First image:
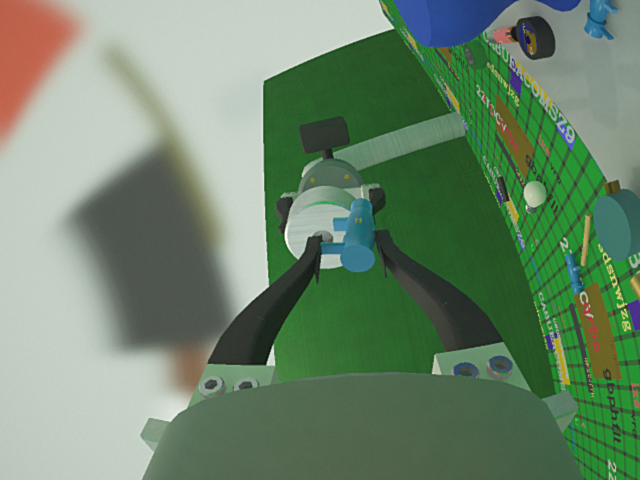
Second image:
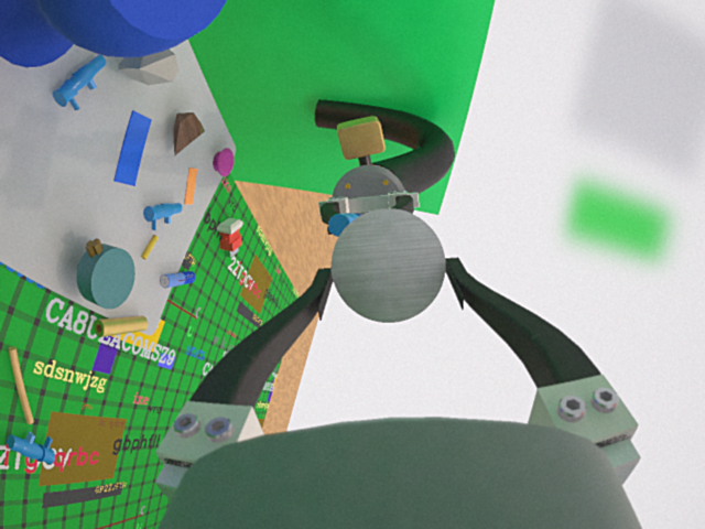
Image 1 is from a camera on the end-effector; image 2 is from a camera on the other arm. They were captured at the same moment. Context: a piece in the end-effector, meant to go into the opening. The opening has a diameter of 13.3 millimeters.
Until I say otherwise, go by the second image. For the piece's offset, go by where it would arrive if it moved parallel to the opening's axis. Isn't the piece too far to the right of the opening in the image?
No

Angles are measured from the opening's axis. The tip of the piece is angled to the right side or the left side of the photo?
It is angled to the left side.

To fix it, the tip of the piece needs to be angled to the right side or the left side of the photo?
It needs to be angled to the right side.

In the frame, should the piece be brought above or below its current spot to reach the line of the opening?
Below

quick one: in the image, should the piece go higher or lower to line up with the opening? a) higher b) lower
b

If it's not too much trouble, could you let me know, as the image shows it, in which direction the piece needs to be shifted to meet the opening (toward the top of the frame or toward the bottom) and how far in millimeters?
Toward the bottom of the frame, 18 mm
